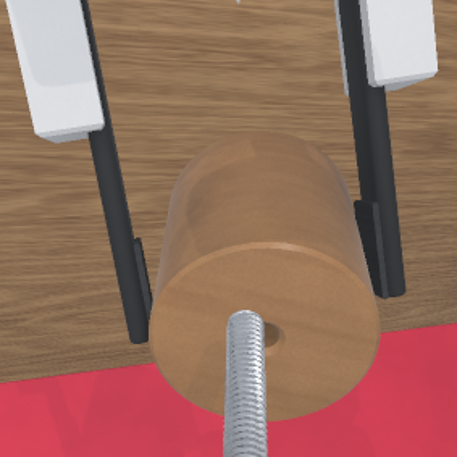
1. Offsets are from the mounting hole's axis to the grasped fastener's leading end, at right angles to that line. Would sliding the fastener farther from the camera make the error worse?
No
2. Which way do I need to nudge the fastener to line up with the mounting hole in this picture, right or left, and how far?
Right, 4 mm
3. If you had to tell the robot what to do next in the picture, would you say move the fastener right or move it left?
I'd say move it right.
